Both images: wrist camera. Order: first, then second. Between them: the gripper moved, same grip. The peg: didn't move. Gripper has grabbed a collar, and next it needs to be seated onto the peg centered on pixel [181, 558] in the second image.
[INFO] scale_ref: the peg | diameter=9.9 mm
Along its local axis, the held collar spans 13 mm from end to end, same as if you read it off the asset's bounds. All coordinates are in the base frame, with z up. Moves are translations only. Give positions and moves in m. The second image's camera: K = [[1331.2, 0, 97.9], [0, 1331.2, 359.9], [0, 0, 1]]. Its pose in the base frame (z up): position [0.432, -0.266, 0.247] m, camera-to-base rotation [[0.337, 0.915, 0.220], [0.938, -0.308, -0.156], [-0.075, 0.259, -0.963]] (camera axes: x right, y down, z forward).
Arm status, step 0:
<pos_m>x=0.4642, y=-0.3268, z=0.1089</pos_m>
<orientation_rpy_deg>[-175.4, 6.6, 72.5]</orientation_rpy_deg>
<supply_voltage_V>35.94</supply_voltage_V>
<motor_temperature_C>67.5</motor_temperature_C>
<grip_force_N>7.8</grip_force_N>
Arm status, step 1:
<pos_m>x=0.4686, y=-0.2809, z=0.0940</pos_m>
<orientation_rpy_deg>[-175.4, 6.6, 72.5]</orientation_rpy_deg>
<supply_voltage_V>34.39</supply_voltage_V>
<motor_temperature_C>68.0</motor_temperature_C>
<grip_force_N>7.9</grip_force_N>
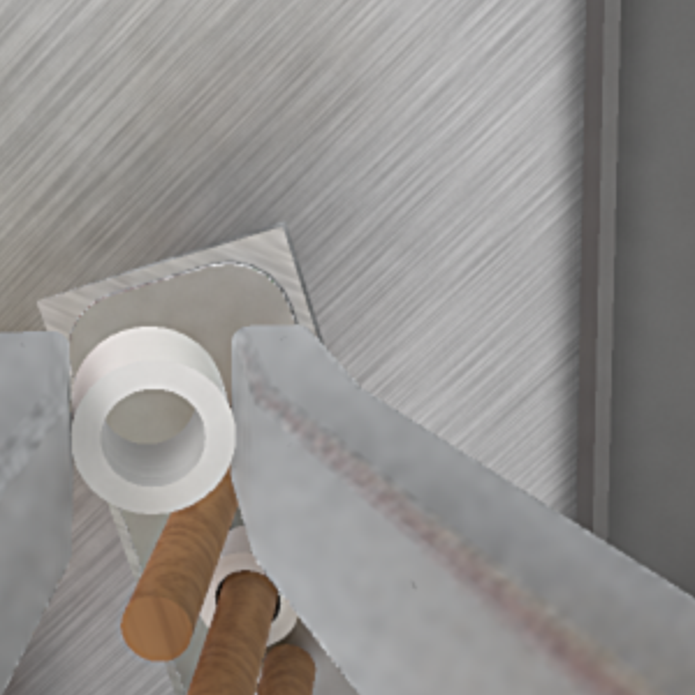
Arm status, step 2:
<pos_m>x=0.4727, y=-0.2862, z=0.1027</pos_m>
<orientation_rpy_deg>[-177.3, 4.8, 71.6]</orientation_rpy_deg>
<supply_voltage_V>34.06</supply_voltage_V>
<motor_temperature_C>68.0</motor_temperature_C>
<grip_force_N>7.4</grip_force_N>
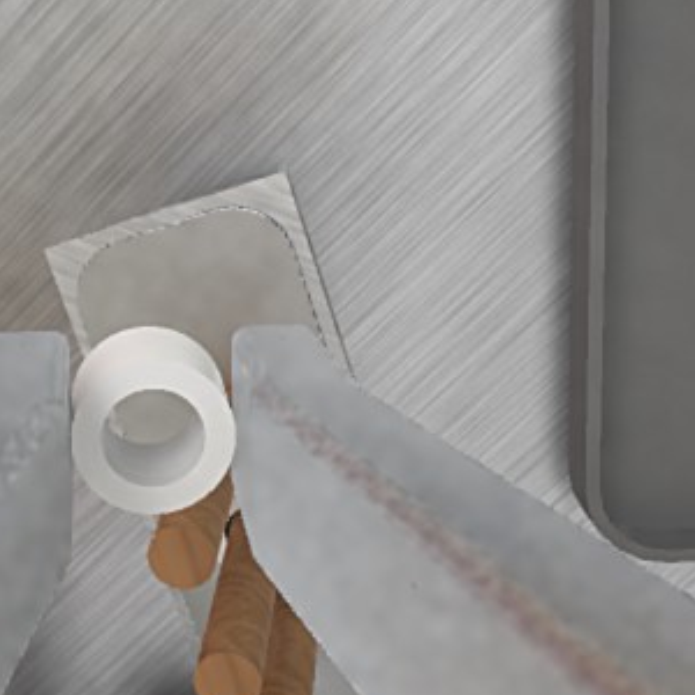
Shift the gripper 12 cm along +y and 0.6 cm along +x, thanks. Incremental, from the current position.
x=0.0060, y=0.1200, z=0.0000
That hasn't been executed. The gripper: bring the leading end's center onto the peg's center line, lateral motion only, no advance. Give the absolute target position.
x=0.5030, y=-0.2954, z=0.1015
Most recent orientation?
[-177.3, 4.8, 71.6]
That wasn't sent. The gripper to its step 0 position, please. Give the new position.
x=0.4642, y=-0.3268, z=0.1089
